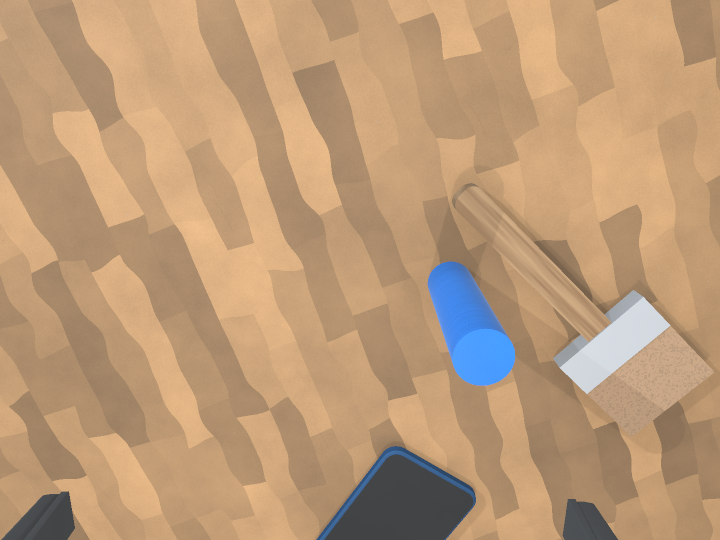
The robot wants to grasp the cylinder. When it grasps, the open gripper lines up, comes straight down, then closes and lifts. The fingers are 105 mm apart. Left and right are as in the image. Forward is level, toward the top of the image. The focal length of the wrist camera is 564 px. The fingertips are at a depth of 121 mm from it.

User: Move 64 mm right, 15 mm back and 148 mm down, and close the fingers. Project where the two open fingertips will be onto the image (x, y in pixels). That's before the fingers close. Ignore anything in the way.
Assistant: (369, 318) and (592, 321)

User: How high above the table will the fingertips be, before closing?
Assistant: 79 mm

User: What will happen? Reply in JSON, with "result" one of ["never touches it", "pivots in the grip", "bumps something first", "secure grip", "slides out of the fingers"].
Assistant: {"result": "secure grip"}

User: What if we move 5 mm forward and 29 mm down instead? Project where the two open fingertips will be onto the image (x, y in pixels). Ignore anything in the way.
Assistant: (125, 415) and (528, 421)

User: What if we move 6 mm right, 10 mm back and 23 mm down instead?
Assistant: (148, 479) and (554, 485)

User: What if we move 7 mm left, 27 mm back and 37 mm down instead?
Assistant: (127, 498) and (488, 503)

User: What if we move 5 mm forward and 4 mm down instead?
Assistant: (77, 476) and (561, 483)
